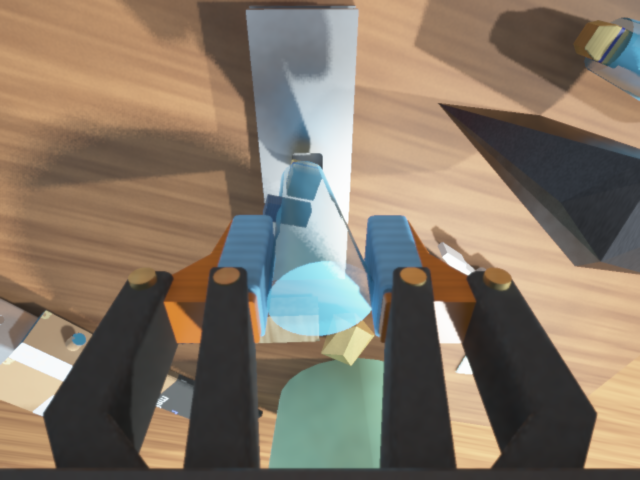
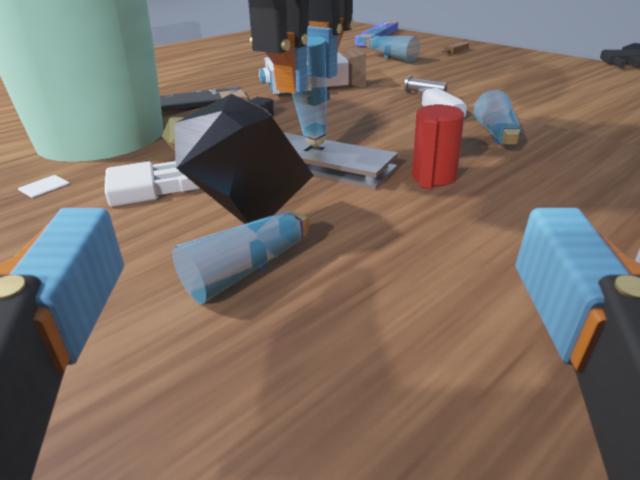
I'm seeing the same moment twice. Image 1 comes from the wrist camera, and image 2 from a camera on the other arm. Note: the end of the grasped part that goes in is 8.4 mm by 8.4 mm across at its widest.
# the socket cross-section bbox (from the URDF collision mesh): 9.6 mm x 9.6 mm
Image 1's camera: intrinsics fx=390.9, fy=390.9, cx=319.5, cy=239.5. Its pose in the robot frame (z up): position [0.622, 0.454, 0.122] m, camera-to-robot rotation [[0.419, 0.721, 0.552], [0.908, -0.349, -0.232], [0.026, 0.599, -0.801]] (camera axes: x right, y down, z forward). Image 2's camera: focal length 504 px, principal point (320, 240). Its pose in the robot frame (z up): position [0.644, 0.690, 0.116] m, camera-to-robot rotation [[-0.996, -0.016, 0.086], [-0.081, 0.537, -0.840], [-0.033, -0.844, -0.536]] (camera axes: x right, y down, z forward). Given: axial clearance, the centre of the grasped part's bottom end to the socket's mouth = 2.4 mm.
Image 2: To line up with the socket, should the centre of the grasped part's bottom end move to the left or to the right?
left

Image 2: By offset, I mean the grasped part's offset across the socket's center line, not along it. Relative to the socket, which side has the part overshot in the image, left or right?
Right

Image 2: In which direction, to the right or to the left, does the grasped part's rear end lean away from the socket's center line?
left

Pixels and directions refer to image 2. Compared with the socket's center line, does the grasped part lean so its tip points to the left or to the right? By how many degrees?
6 degrees right

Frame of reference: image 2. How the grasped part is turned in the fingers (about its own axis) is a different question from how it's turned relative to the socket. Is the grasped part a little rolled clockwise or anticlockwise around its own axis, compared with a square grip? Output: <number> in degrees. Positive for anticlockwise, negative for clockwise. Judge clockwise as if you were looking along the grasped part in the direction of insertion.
-18

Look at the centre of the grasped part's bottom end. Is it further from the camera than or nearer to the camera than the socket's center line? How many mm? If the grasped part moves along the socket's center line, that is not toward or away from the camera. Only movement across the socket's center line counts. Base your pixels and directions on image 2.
1 mm further

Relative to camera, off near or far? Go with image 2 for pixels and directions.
Far

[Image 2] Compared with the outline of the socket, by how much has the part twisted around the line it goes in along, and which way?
Clockwise, 17°.

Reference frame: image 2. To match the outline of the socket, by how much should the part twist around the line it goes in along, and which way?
Anticlockwise, 17°.

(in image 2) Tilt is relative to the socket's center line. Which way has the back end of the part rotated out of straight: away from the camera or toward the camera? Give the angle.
Toward the camera, 3°

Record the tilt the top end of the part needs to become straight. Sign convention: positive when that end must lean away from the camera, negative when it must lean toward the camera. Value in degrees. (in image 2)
3°
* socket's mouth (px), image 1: (307, 167)
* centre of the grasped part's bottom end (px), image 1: (301, 168)
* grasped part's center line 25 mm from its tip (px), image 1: (308, 217)
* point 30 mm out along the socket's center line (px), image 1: (307, 220)
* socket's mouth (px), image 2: (314, 149)
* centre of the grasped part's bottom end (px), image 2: (316, 143)
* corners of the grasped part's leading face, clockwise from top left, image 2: (310, 144), (317, 141), (323, 143), (316, 146)
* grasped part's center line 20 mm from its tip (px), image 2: (311, 109)
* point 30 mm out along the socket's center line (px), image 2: (312, 94)
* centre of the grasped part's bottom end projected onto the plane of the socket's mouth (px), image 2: (317, 148)
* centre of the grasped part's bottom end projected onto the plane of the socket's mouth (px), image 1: (301, 165)
